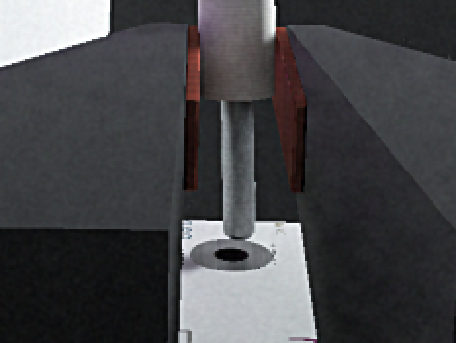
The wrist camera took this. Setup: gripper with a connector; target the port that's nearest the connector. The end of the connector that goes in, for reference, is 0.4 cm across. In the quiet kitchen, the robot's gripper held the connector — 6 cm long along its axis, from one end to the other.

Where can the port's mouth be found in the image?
(231, 254)
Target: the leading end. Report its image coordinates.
(239, 236)
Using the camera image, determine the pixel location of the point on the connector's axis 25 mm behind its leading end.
(236, 37)
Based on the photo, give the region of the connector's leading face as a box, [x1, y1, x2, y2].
[228, 233, 250, 240]
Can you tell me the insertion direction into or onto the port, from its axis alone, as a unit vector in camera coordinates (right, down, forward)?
[-0.03, 0.99, 0.17]
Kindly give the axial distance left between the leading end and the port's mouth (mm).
2 mm
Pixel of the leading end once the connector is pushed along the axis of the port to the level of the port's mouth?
(239, 249)
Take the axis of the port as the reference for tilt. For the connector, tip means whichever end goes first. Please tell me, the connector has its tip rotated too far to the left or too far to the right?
Too far to the right.
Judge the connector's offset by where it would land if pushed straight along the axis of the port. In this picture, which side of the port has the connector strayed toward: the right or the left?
It has strayed toward the right.
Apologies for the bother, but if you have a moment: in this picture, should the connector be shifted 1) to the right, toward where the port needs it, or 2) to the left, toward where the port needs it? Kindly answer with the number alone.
2
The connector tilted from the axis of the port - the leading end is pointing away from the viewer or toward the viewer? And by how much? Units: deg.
toward, 4 deg
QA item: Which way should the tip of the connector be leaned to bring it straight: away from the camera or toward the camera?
The tip should be leaned 4° away from the camera.
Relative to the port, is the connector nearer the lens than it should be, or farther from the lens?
Farther
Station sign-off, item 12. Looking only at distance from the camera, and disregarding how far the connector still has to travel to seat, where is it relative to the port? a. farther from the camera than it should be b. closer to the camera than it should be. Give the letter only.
a
